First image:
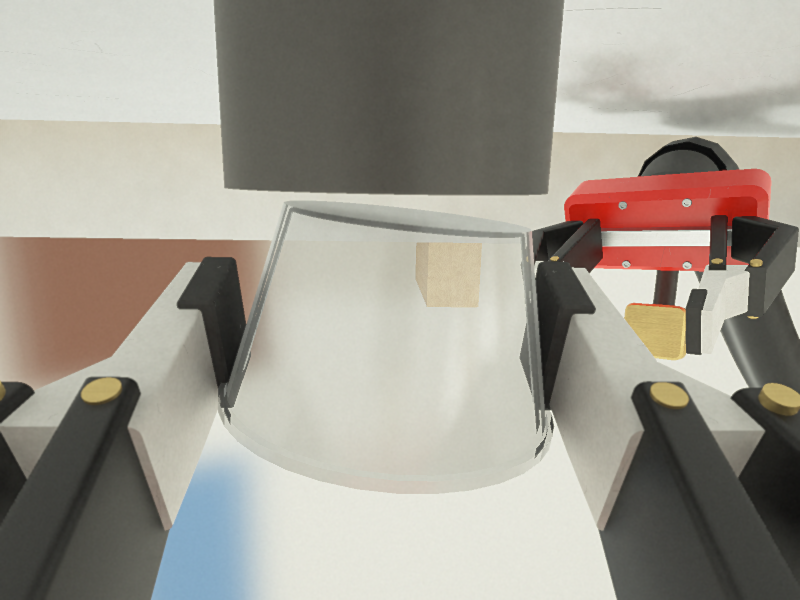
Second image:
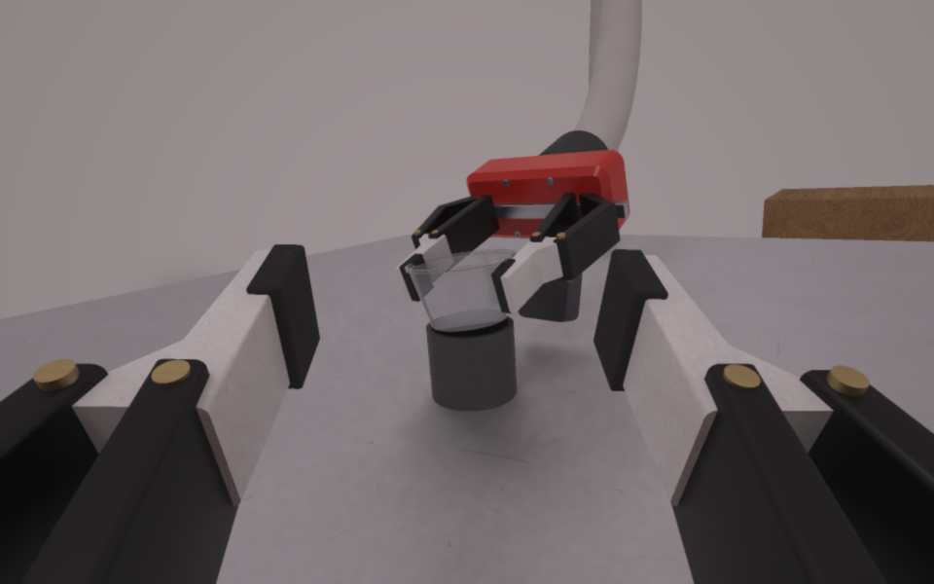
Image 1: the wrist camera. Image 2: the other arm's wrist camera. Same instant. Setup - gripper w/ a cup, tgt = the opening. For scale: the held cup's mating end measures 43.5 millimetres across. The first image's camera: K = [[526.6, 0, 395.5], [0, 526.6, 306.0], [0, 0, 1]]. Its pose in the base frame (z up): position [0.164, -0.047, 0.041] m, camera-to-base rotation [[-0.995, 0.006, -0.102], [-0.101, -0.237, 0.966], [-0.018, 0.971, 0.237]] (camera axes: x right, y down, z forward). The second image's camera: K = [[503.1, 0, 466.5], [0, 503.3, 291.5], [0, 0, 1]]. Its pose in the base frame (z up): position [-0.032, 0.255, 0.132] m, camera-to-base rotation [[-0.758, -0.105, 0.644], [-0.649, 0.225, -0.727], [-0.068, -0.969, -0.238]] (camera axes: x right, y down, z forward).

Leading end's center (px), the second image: (469, 320)
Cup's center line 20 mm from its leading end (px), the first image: (395, 321)
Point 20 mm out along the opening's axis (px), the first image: (385, 306)

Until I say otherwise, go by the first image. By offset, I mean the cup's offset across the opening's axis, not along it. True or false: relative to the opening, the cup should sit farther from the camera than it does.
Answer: False

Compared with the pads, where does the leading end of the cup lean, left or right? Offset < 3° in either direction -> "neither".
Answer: Right

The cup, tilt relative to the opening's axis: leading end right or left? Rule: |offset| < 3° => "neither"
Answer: Right

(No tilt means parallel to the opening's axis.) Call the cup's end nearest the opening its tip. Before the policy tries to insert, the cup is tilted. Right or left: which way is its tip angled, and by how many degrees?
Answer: Right, 5 degrees
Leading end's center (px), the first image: (407, 214)
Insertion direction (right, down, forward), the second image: [0.07, 0.97, 0.24]
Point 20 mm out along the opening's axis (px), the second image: (467, 291)
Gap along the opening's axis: 4.4 mm
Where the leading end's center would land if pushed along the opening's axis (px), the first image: (408, 189)
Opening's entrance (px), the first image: (386, 189)
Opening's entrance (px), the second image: (469, 323)
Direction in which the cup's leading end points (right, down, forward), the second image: [0.14, 0.97, 0.19]
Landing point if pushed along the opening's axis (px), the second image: (469, 327)
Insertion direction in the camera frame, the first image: [0.02, -0.97, -0.24]
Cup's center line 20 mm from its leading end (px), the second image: (464, 286)

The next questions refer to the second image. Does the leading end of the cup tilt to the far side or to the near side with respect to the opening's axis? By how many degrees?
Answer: 3° to the near side

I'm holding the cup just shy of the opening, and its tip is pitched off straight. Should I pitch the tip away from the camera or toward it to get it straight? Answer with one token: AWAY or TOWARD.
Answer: AWAY

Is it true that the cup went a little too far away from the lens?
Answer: No

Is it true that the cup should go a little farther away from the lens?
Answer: Yes
